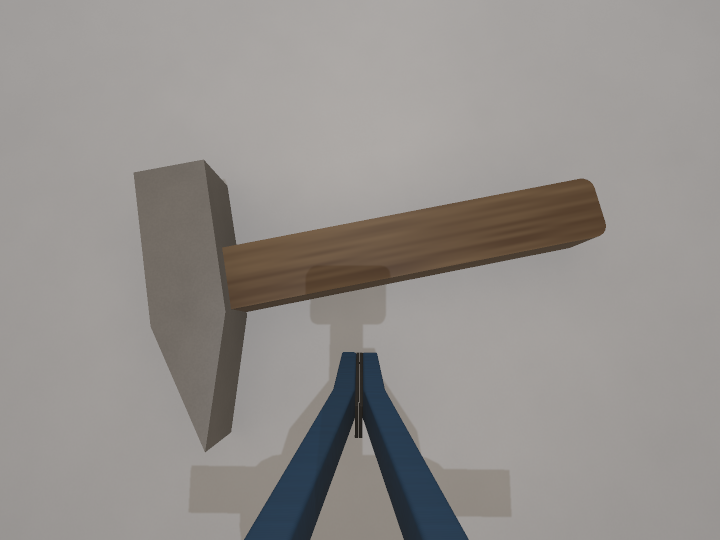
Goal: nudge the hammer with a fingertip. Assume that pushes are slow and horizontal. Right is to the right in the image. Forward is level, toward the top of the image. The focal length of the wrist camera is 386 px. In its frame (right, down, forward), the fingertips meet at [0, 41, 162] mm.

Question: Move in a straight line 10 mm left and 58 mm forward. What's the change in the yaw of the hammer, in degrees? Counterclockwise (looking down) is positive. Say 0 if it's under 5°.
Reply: 27

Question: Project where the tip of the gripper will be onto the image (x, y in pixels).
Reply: [336, 232]

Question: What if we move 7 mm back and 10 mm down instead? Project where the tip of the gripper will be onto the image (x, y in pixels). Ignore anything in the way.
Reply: [359, 380]

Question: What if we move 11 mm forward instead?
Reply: [359, 340]

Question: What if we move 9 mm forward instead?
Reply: [359, 344]
